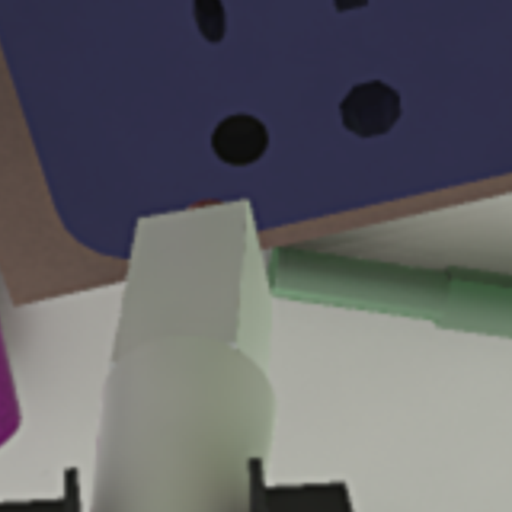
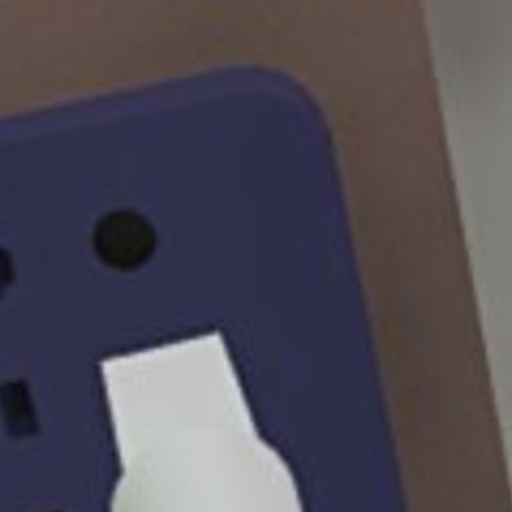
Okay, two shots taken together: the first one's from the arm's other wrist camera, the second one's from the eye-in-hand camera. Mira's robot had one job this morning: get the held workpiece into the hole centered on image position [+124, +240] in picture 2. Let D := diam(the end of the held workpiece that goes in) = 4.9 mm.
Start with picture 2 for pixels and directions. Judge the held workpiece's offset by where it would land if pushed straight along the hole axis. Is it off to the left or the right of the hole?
right
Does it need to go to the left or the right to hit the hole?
left
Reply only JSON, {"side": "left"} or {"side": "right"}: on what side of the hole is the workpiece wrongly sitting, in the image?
{"side": "right"}
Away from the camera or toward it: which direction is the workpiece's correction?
Toward the camera.
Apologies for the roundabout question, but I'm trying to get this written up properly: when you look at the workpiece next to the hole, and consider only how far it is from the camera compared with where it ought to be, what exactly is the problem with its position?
It's too far from the camera
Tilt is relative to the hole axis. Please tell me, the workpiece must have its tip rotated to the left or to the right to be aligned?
To the right.
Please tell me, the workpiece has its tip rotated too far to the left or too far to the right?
Too far to the left.
